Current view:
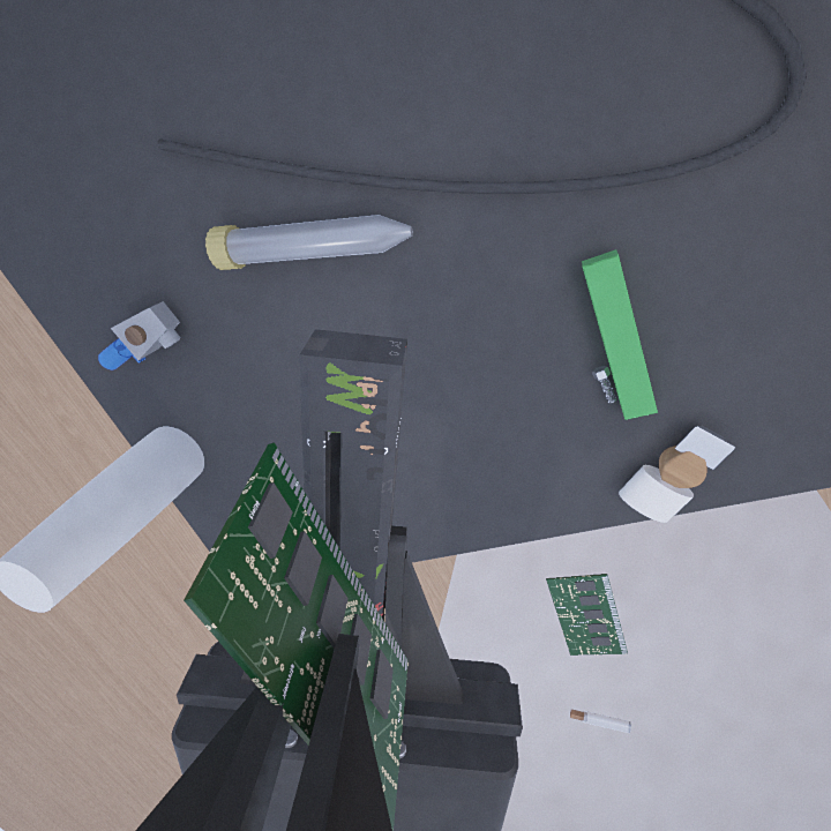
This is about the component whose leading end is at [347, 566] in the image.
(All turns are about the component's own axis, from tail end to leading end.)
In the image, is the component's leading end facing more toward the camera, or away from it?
away
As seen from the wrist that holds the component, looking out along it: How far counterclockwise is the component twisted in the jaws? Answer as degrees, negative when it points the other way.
+26
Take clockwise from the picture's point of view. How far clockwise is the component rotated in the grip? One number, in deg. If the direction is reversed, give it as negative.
-26
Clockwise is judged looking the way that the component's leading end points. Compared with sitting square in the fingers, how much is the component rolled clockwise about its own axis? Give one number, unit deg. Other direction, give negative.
-26
